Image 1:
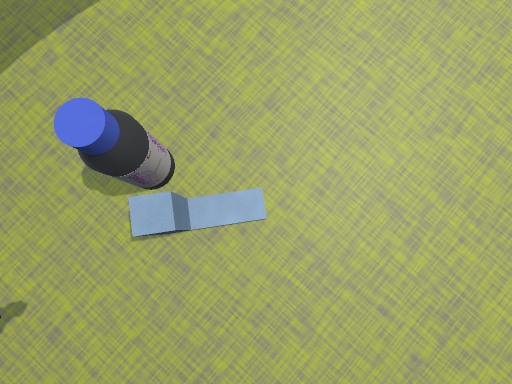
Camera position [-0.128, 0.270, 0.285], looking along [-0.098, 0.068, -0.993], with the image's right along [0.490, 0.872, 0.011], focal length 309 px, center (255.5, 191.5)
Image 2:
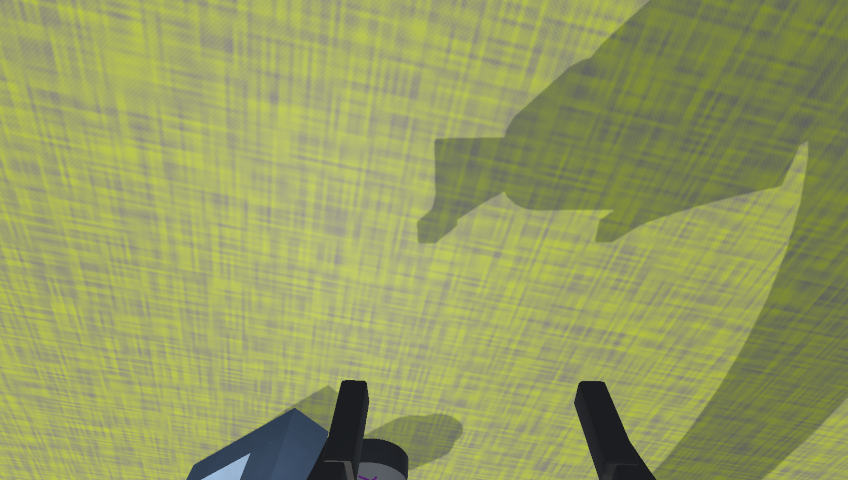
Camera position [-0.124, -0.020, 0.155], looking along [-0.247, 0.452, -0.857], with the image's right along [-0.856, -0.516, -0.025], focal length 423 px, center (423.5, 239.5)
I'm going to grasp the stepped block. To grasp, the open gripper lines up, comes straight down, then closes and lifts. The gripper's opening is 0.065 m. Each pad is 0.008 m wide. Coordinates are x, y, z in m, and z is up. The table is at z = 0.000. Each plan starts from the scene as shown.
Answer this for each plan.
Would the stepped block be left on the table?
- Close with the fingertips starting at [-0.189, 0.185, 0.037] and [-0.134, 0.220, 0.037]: Yes.
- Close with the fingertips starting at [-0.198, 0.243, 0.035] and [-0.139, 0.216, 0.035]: No.
